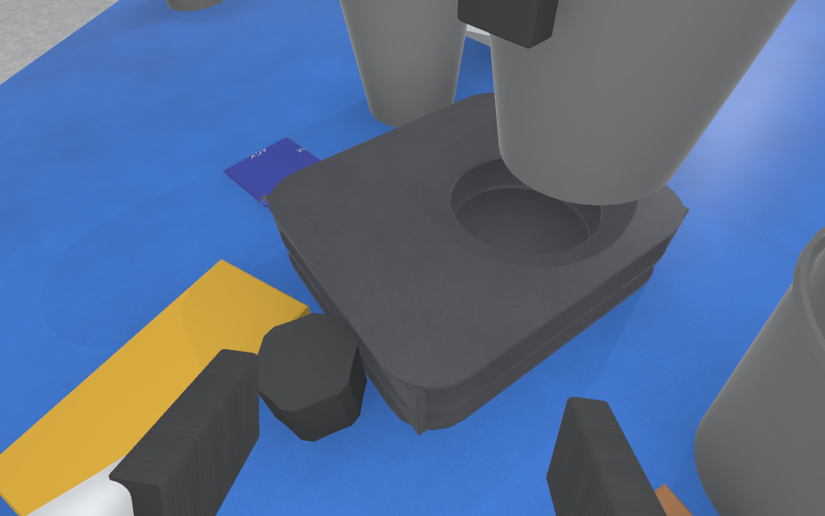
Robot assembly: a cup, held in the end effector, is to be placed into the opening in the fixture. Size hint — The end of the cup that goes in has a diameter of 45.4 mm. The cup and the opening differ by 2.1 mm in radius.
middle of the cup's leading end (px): [585, 144]
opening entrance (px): [524, 198]
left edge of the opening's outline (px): [453, 184]
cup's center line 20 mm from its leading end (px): [604, 73]
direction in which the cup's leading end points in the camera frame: [0.09, 0.62, 0.78]
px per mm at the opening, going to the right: 3.1
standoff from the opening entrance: 30 mm
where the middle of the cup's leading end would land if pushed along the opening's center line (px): [562, 223]
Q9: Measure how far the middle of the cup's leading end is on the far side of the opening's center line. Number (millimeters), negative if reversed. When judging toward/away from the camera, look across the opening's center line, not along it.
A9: -8
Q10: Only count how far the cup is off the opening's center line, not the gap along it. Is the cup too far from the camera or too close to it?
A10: Too close to the camera, by 8 mm.
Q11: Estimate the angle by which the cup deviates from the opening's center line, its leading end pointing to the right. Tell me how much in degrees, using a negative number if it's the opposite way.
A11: 2
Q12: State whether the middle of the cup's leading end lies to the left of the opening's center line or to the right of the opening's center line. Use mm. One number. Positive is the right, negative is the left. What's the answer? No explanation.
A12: 13
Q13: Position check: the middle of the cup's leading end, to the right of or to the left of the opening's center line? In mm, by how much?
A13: right, 13 mm
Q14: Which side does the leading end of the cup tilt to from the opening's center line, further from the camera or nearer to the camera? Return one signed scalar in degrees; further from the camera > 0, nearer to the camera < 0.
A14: 3
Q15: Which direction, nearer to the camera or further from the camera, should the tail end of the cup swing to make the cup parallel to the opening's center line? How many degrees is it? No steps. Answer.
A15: further, 3°
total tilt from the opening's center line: 3°
